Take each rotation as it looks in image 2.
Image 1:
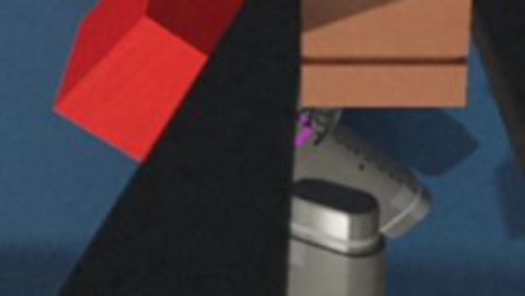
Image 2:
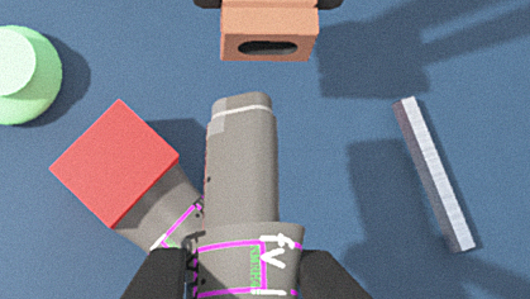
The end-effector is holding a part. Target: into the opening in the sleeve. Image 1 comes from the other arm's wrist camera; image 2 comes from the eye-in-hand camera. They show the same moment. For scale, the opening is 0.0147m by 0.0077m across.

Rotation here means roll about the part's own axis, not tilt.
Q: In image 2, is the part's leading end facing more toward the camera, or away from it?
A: Away
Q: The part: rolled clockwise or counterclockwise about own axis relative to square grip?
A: Counterclockwise
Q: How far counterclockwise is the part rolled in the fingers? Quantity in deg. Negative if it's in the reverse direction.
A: +26
